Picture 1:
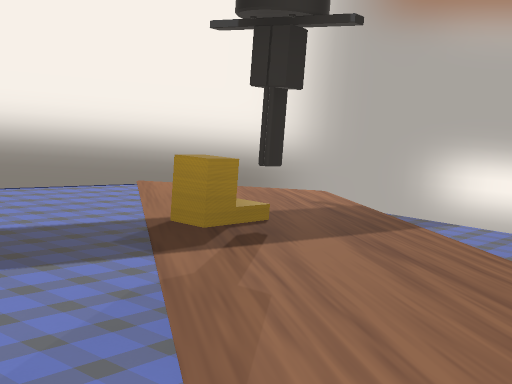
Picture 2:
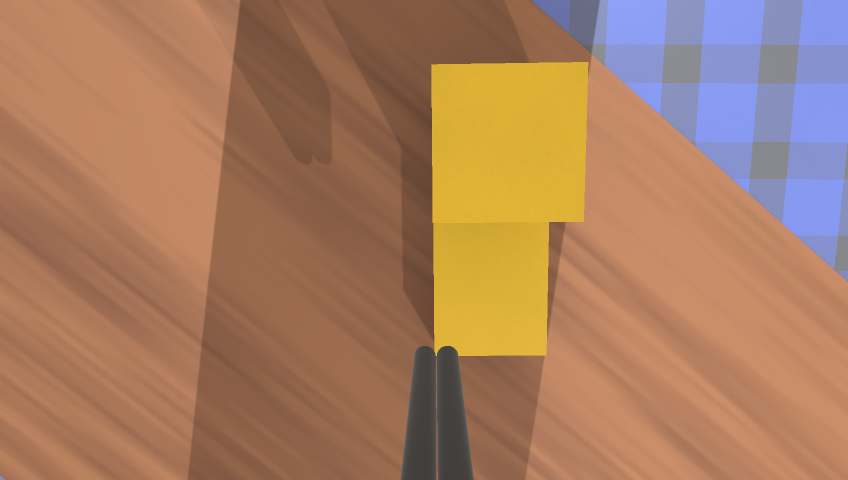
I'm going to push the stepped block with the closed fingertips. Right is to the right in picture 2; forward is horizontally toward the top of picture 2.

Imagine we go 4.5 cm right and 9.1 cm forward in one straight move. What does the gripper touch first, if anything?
The stepped block
